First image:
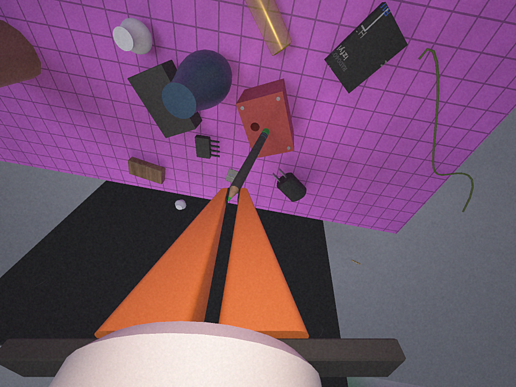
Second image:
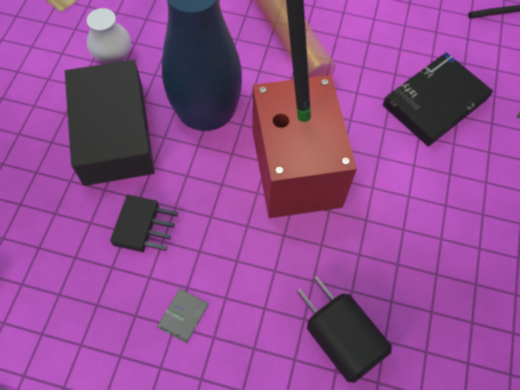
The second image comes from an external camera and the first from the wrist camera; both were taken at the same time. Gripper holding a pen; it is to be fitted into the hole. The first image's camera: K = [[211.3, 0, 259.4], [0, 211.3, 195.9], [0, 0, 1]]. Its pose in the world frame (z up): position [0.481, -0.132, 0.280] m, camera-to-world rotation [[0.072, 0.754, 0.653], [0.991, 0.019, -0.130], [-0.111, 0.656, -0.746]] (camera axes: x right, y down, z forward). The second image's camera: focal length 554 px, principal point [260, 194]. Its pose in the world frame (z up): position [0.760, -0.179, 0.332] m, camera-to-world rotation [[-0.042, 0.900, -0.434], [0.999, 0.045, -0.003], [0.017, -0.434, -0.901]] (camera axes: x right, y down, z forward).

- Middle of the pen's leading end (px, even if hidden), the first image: [266, 131]
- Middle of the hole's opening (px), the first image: [255, 127]
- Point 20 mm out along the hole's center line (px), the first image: [252, 134]
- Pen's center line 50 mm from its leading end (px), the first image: [254, 153]
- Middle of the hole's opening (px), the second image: [280, 120]
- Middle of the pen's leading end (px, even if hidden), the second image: [304, 117]
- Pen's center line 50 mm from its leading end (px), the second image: [299, 60]
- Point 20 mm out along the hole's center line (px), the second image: [282, 101]
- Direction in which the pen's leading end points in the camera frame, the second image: [0.12, 0.45, 0.88]
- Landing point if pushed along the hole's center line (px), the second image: [303, 124]
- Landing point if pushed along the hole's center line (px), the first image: [266, 128]

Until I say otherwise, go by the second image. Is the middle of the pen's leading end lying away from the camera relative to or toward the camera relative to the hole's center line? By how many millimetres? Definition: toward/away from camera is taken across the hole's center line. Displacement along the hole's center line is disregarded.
Toward, 0.8 mm

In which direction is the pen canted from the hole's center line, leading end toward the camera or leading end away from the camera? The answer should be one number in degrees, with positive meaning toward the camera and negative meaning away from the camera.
+1

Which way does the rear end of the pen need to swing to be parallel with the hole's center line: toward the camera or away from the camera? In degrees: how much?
Toward, 1°
